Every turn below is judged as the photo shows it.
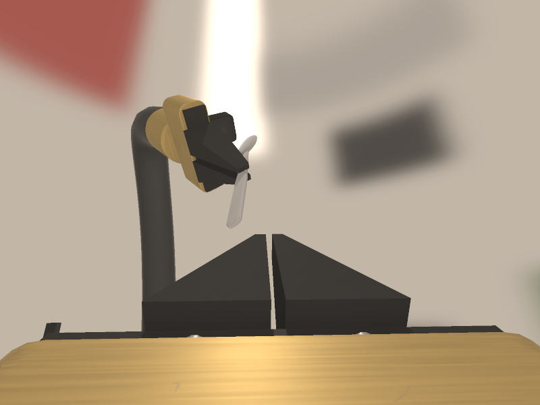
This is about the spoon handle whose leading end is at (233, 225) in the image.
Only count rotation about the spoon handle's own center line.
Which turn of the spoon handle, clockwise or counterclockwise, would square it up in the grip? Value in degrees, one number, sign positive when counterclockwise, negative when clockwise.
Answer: -31
